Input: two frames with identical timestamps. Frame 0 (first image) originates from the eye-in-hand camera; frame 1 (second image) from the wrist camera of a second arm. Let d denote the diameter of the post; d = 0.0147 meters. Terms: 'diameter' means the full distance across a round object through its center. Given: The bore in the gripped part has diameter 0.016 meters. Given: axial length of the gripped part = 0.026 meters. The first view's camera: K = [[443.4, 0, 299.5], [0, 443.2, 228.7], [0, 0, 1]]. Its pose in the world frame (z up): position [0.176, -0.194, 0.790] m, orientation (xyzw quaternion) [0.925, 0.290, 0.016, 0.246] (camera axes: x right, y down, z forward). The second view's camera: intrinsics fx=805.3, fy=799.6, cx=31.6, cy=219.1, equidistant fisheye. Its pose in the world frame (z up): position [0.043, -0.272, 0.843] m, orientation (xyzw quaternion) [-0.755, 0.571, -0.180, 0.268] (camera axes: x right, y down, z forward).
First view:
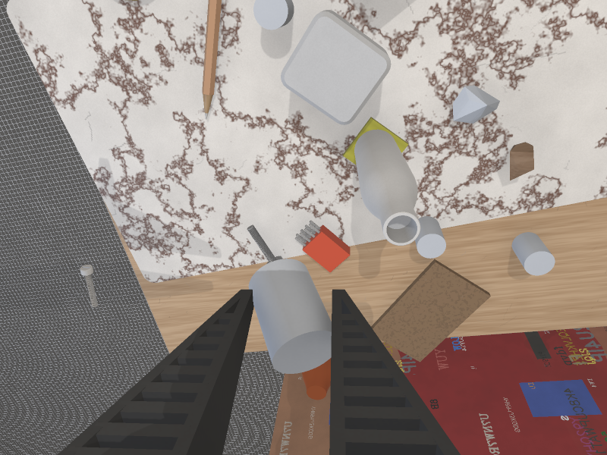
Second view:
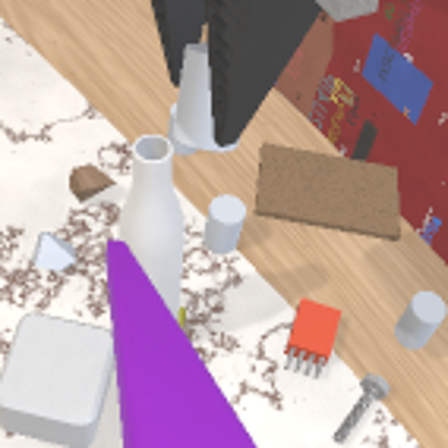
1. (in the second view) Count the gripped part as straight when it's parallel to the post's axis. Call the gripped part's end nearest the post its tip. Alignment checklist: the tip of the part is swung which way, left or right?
left
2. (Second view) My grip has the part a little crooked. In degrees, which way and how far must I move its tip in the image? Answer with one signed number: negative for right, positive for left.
-6°
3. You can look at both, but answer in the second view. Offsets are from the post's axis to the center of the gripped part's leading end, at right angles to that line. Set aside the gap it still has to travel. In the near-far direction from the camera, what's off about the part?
It's too near the camera.
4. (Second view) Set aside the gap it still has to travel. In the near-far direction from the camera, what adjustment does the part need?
Move it farther from the camera.
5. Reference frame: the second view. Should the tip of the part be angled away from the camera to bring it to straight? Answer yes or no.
yes
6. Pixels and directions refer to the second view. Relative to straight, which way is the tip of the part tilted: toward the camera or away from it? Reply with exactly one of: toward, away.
toward
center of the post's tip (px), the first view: (401,229)
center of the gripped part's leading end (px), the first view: (278,280)
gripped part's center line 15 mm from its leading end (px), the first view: (293,319)
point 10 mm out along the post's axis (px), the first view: (405,240)
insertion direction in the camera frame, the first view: [0.07, -0.41, 0.91]
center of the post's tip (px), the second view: (152,148)
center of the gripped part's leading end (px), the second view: (205,140)
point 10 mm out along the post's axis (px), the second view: (152,128)
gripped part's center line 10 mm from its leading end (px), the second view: (210,107)
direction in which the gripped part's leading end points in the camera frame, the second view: [-0.09, 0.91, 0.41]
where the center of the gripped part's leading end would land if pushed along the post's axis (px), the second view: (196,239)
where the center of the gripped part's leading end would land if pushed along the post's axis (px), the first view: (291,220)
